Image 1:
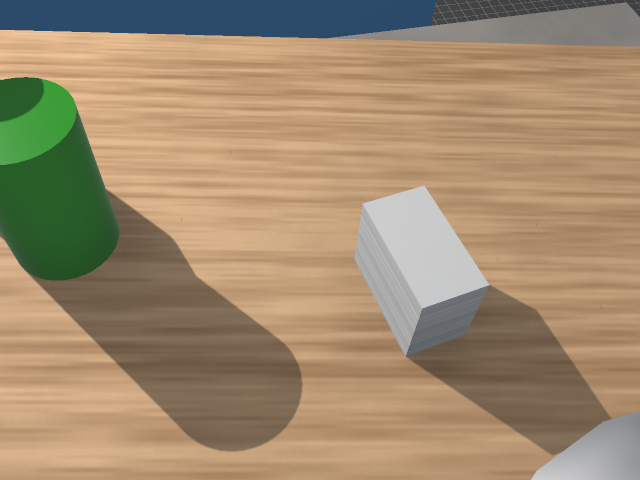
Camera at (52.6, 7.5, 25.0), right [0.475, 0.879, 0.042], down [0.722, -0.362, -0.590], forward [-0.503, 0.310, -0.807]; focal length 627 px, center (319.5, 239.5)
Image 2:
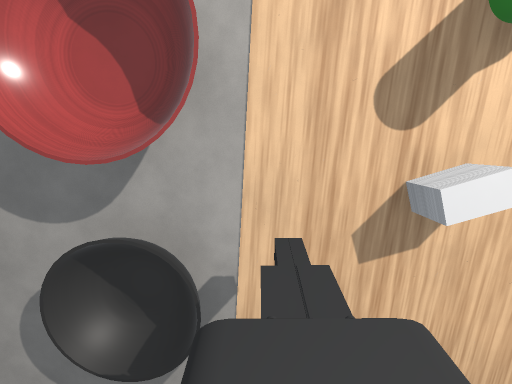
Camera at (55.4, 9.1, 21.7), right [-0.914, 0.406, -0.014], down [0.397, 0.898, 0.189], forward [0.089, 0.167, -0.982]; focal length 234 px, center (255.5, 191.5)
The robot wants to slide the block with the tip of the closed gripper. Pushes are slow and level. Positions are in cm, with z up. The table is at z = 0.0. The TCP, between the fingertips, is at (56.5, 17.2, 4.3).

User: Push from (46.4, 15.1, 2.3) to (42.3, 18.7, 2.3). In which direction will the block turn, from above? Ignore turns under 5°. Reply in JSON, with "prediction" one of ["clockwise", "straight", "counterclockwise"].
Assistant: {"prediction": "counterclockwise"}
